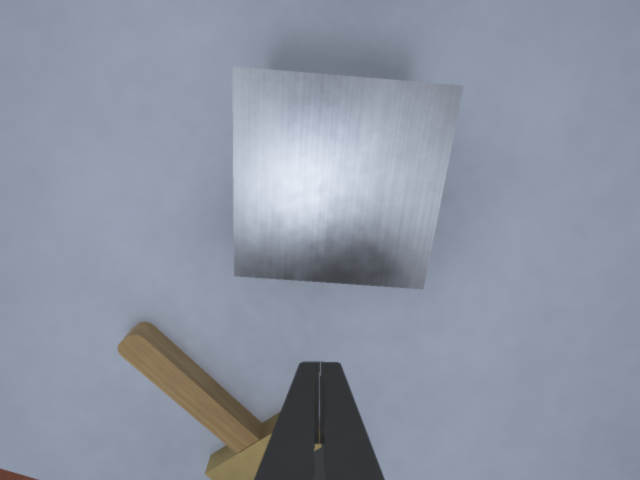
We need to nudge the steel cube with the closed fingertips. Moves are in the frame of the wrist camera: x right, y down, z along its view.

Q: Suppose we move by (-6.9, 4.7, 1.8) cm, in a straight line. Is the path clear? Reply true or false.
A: true
